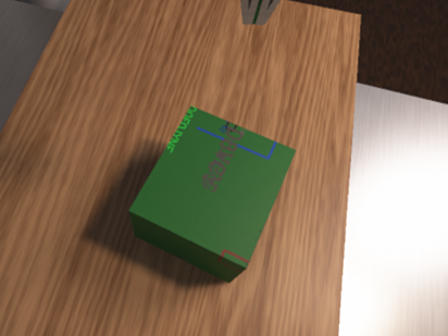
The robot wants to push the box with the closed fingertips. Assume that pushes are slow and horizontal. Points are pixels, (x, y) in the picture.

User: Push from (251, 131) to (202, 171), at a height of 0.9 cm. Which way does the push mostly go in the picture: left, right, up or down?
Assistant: left

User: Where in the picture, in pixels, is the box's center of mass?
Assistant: (210, 195)

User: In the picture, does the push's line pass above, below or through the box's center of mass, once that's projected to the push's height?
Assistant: Above it

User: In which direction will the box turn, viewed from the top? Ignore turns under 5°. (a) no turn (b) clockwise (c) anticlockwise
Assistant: c
